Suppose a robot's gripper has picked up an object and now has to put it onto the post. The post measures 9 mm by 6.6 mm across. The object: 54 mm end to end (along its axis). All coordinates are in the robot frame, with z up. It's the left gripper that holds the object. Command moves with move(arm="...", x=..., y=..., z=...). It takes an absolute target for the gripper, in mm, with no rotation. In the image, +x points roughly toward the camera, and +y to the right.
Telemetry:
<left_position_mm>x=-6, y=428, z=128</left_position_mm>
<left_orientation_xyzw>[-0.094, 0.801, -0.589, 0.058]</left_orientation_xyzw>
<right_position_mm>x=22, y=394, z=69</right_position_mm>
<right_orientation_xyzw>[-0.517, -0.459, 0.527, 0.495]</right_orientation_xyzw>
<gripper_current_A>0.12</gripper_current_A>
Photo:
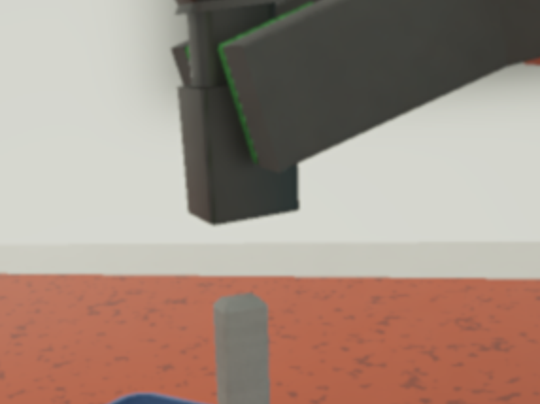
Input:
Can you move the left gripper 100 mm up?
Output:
move(arm="left", x=-6, y=428, z=228)
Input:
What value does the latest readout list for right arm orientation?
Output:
[-0.517, -0.459, 0.527, 0.495]
